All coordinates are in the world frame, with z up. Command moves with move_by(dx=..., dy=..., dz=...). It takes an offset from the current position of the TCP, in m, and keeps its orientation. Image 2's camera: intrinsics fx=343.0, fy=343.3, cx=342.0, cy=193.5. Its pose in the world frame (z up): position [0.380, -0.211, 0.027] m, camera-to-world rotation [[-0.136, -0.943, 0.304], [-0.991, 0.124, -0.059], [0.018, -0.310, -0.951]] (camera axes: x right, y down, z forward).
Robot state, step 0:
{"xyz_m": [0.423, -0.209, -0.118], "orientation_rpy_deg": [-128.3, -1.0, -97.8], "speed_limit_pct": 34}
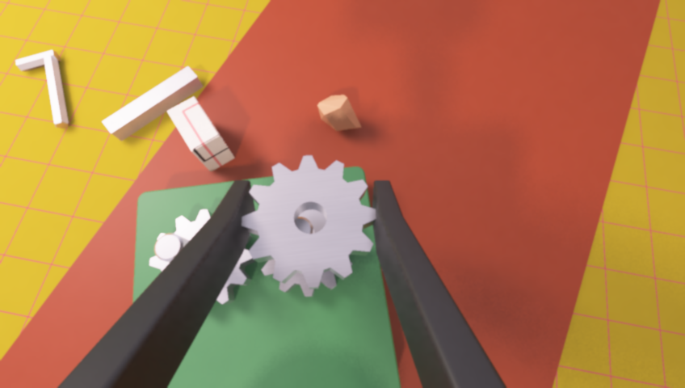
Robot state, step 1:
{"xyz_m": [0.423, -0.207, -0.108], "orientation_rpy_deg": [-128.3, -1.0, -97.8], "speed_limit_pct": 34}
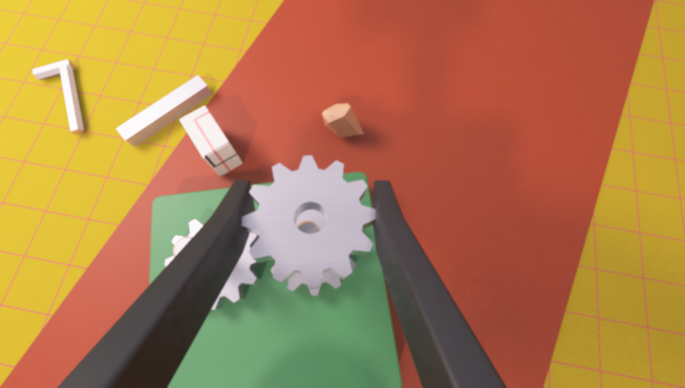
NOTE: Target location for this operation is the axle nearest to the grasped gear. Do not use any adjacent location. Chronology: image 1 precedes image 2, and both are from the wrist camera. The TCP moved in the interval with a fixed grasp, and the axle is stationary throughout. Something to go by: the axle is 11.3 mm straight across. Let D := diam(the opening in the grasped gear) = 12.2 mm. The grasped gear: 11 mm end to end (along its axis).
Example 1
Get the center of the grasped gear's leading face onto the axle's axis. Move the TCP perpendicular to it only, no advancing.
move_by(dx=0.000, dy=0.003, dz=0.000)

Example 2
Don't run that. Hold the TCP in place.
move_by(dx=0.000, dy=0.000, dz=0.000)
